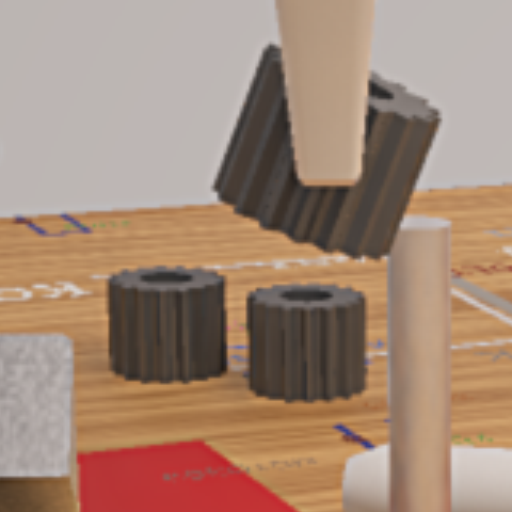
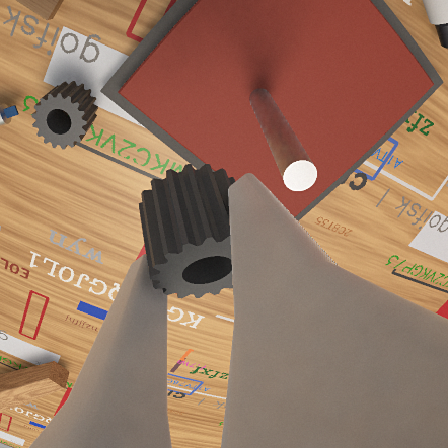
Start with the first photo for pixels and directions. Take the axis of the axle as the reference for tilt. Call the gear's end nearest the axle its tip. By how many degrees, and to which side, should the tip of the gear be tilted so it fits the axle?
20.7° to the right
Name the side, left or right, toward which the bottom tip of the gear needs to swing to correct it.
right
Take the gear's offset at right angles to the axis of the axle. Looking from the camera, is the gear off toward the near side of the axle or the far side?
Near side
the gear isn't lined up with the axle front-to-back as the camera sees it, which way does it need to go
back, away from the camera
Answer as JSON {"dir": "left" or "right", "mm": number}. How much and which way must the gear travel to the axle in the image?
{"dir": "right", "mm": 15.4}
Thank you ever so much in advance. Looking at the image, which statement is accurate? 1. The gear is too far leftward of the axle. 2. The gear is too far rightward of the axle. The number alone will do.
1
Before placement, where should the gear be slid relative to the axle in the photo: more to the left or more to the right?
It should be slid more to the right.
